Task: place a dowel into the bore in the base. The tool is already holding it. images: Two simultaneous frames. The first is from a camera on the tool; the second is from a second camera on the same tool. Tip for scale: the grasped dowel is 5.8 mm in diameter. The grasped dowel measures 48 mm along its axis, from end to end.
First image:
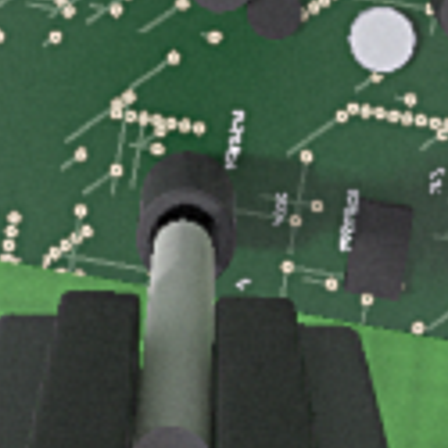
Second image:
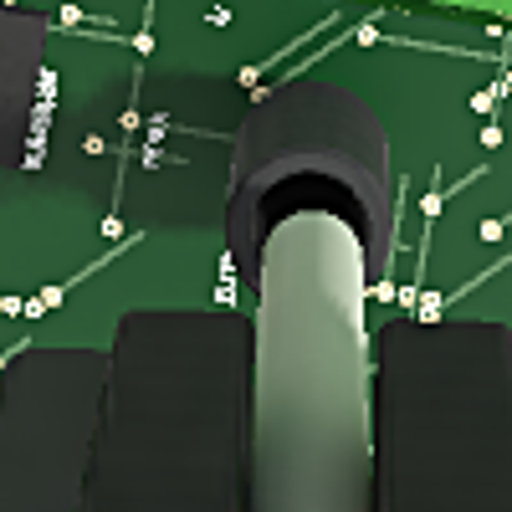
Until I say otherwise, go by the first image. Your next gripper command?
It's lined up and straight, so push it straight in.
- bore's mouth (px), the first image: x=186, y=239
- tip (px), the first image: x=183, y=250
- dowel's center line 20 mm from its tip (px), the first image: x=179, y=324
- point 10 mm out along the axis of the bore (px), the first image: x=185, y=273
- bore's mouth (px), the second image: x=308, y=231
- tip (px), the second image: x=312, y=260
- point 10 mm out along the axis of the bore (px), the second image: x=306, y=289
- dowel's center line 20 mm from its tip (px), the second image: x=310, y=394
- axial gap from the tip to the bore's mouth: 4.3 mm
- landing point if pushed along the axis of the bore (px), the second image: x=313, y=236
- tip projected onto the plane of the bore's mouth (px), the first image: x=183, y=236
